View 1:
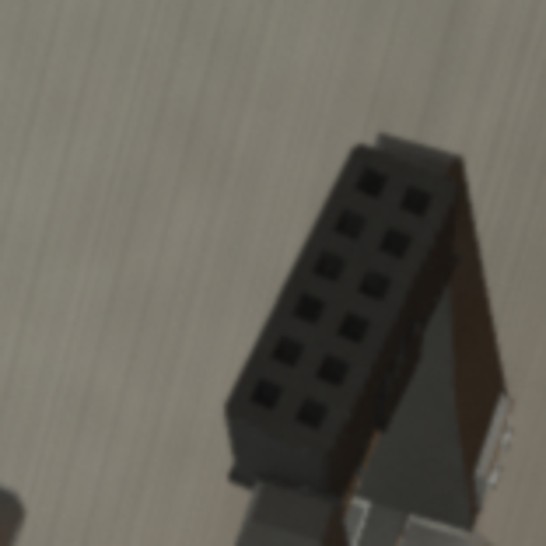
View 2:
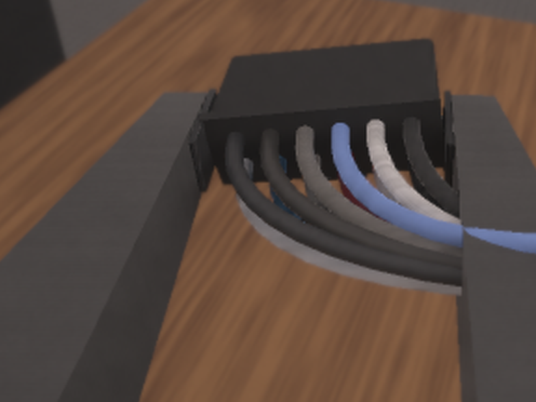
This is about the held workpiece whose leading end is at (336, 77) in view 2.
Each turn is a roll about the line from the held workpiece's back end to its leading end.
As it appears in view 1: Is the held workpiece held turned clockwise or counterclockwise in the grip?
Clockwise

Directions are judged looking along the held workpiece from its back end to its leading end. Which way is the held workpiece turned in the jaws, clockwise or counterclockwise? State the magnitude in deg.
Counterclockwise, 7 degrees

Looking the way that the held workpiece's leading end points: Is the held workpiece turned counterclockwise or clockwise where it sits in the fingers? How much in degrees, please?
Counterclockwise, 7 degrees
